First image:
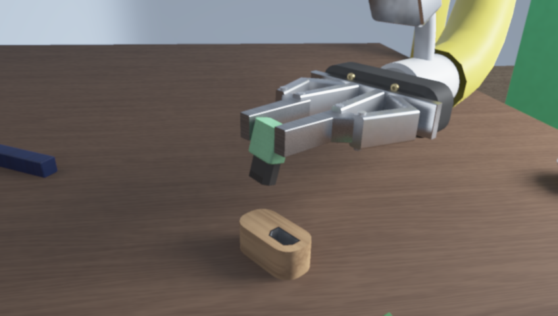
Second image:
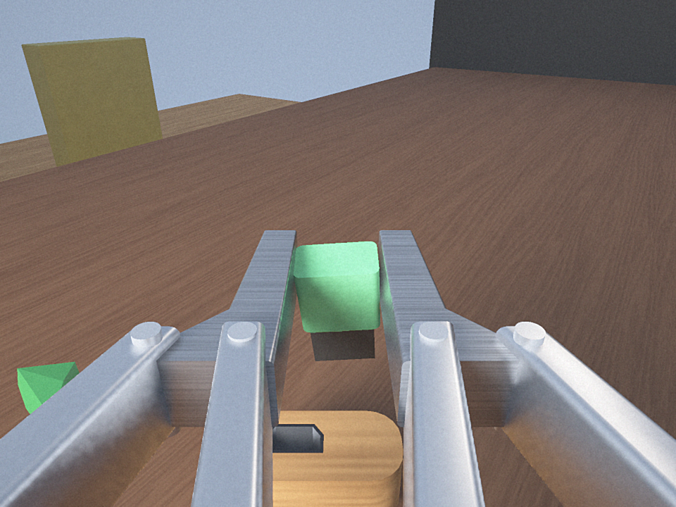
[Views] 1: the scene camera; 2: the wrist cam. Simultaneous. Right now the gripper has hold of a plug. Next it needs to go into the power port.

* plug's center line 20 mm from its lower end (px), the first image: (268, 145)
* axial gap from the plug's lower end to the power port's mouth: 31.1 mm

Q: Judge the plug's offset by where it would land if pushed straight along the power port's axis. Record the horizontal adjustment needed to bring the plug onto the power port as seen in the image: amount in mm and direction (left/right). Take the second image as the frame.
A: 15.5 mm left

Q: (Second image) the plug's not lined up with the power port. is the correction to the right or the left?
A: to the left
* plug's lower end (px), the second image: (344, 348)
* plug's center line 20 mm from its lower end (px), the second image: (339, 297)
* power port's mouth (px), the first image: (282, 236)
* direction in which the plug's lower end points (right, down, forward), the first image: [-0.23, 0.92, 0.32]
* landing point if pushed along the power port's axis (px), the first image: (260, 227)
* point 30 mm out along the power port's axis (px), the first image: (284, 189)

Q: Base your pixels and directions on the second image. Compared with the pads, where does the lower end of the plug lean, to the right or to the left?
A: right

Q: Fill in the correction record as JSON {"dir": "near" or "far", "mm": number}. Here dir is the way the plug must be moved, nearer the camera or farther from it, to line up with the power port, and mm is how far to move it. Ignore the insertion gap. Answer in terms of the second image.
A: {"dir": "near", "mm": 2.7}

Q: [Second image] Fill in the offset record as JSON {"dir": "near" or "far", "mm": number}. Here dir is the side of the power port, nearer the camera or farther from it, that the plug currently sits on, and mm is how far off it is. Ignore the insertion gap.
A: {"dir": "far", "mm": 2.7}
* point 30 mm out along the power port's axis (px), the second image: (287, 360)
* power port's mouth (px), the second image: (292, 438)

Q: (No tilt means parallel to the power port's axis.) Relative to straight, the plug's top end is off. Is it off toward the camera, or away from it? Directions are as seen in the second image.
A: toward

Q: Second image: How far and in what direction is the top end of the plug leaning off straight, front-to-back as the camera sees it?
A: 12° toward the camera
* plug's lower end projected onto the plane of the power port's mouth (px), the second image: (344, 428)

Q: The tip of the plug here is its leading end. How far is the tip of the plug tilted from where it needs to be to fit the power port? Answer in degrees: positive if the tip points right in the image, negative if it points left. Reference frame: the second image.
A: +5°
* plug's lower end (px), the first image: (260, 179)

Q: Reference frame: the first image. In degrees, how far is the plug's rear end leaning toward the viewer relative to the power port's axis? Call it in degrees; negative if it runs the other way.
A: -5

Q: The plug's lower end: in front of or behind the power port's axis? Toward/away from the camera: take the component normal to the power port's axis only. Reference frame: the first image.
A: behind

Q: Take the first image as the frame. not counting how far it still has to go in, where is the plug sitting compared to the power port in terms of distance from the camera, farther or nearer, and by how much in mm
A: farther, 8.9 mm

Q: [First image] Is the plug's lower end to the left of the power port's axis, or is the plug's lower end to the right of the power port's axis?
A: left

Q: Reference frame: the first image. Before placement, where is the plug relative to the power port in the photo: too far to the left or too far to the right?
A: It's too far to the left.
